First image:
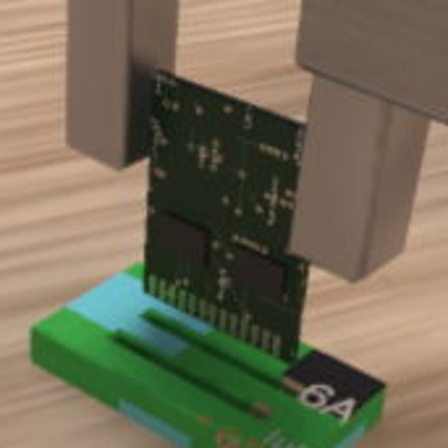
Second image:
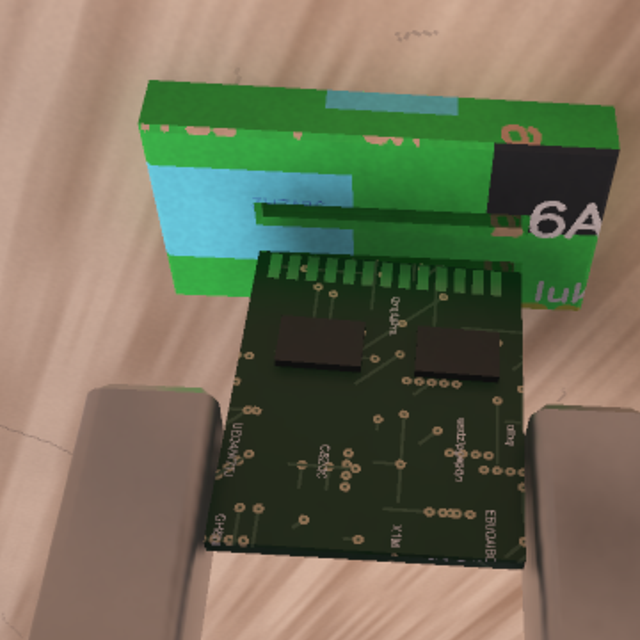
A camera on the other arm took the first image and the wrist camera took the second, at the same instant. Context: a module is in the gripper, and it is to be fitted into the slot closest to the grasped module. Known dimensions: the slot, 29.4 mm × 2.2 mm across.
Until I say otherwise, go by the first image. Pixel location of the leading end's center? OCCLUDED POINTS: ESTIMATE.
(216, 326)
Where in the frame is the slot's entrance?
(219, 351)
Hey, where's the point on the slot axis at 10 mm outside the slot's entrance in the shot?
(225, 298)
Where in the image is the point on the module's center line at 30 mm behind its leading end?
(233, 143)
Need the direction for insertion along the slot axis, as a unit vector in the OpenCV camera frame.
[-0.05, 0.77, 0.64]
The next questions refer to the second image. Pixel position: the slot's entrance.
(393, 220)
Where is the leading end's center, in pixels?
(391, 265)
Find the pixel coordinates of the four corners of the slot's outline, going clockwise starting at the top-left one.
(260, 207), (523, 219), (521, 233), (262, 220)
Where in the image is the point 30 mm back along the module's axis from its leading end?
(371, 497)
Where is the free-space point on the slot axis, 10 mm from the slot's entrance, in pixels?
(390, 287)
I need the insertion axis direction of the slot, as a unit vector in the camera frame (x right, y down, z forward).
[-0.02, -0.81, 0.58]
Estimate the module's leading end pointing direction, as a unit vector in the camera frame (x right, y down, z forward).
[0.01, -0.79, 0.61]
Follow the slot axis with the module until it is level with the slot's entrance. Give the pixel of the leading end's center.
(392, 229)
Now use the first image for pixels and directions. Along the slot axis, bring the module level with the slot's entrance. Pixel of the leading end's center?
(213, 355)
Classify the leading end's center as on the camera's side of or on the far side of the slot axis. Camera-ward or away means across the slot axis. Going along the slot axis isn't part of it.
Camera's side
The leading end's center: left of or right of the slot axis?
Left
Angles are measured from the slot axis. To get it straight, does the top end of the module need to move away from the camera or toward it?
Toward
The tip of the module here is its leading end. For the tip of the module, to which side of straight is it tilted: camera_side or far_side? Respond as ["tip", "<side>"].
["tip", "camera_side"]
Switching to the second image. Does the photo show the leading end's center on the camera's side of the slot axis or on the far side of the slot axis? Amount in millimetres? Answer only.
Far side, 1.4 mm
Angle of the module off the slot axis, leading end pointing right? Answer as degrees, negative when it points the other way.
2
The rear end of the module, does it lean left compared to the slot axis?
Yes
